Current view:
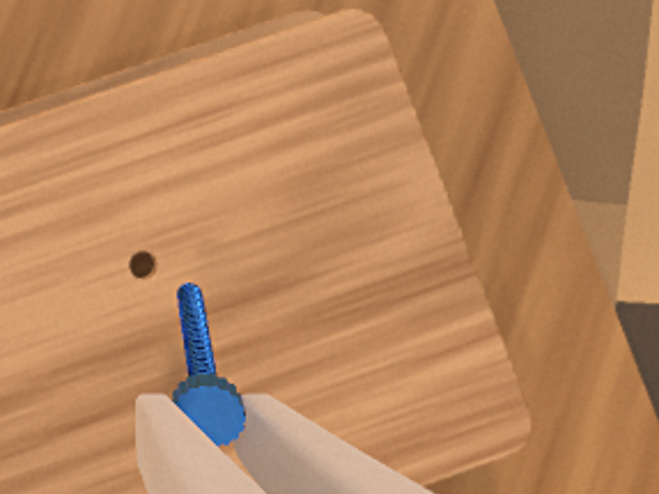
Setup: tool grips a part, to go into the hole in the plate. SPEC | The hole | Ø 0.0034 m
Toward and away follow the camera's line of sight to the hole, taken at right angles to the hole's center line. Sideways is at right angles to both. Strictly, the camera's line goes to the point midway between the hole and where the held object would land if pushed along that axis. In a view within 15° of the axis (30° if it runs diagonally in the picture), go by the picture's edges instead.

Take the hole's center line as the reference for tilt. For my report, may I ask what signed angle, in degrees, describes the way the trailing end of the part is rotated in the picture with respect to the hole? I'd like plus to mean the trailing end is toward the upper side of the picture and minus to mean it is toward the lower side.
-24°

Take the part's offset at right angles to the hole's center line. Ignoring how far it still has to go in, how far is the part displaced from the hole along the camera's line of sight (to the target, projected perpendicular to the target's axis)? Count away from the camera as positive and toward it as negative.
+2.1 mm

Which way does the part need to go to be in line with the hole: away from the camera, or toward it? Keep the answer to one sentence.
It needs to go toward the camera.

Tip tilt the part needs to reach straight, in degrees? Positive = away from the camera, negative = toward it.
-2°
